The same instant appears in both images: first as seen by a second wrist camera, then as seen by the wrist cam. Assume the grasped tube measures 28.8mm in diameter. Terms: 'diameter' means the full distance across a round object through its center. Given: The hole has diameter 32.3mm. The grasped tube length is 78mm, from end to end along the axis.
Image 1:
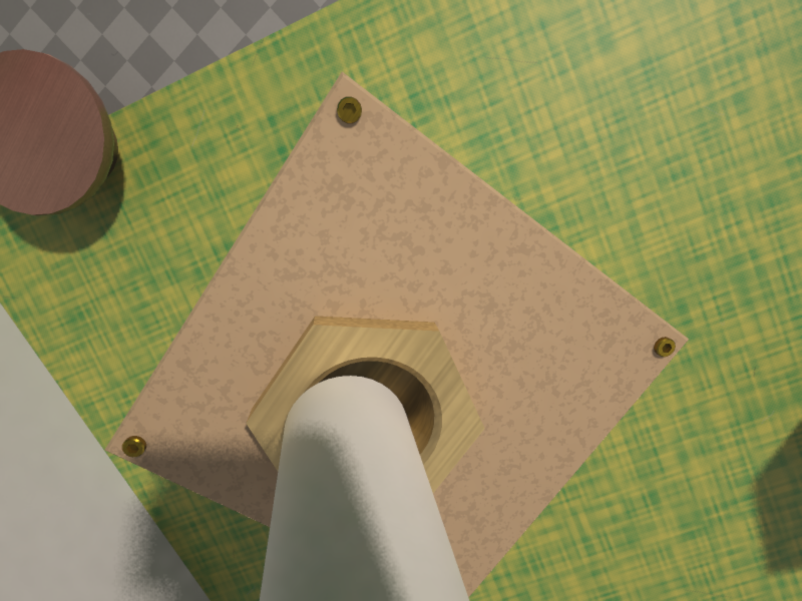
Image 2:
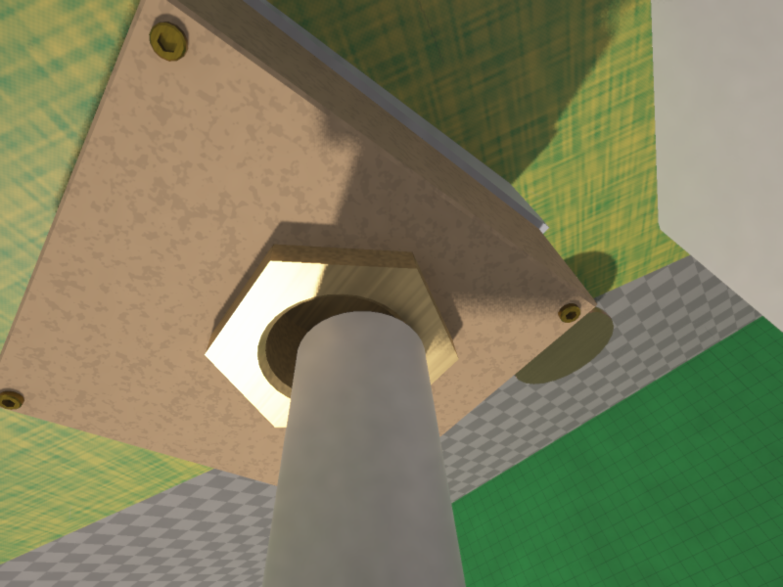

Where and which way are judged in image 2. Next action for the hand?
Tilt the grasped tube's rear end 3 degrees right, pivoting on its leading end. Move the grasped tube 0.0054 m left. Then guide it straight in.
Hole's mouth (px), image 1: [369, 425]
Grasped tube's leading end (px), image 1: [347, 432]
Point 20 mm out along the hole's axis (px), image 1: [374, 478]
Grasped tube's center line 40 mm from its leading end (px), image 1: [360, 572]
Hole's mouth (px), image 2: [337, 357]
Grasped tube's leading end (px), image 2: [361, 361]
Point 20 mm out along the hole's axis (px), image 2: [339, 429]
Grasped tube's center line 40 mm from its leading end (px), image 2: [363, 545]
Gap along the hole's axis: 0.0020 m
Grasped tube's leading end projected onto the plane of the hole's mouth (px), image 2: [361, 355]
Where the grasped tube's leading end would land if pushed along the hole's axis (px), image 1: [347, 427]
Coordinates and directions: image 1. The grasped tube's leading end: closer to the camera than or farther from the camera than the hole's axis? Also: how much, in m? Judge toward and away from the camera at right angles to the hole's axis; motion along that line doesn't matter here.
Farther, 0.0001 m
